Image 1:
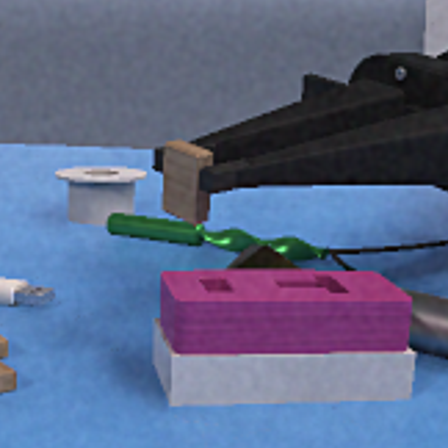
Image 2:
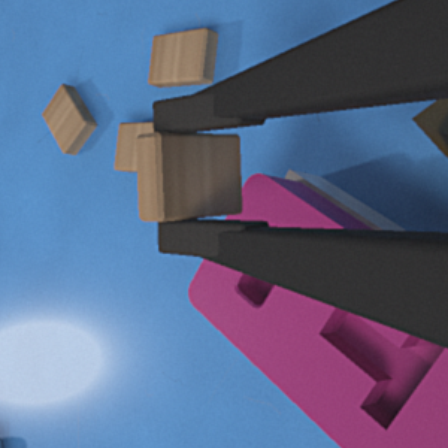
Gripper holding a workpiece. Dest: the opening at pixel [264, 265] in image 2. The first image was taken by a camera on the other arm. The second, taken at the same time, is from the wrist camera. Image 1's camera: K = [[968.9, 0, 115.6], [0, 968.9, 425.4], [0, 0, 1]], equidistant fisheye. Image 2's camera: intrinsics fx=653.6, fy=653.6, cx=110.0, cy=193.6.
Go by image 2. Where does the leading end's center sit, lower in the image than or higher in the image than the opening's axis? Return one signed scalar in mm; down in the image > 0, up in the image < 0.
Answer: -18.8
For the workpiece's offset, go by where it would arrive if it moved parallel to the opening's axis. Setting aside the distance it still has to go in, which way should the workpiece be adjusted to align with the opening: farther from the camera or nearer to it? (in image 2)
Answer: Farther
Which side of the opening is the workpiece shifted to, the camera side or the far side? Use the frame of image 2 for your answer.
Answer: The camera side, 1.1 mm.
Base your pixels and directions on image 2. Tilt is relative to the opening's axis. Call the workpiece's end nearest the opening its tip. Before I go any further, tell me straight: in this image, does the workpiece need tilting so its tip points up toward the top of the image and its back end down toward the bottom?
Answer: No
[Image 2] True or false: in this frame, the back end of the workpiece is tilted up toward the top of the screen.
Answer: False
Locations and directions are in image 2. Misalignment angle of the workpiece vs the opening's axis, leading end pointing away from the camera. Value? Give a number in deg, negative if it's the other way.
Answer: -4.7
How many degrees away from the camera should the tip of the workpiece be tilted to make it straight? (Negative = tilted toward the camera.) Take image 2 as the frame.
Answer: 4.7°
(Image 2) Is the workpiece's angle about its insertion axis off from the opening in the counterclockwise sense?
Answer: Yes.
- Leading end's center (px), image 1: (185, 216)
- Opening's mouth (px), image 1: (216, 283)
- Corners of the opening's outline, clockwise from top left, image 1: (197, 276), (223, 276), (235, 291), (208, 291)
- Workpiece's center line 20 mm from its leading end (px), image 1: (187, 156)
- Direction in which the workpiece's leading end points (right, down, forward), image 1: [-0.02, 0.84, 0.54]
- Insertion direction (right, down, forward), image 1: [-0.01, 0.92, 0.39]
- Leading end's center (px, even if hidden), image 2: (231, 174)
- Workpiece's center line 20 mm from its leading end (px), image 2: (159, 177)
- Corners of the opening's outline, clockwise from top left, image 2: (270, 223), (297, 243), (258, 308), (233, 287)
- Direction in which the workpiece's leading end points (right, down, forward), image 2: [0.79, -0.05, 0.61]
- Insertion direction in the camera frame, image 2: [0.73, 0.10, 0.68]
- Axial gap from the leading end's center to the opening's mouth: 17.6 mm
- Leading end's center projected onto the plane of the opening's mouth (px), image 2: (278, 183)
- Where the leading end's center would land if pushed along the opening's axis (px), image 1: (183, 270)
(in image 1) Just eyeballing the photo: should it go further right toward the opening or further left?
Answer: It should go further right.
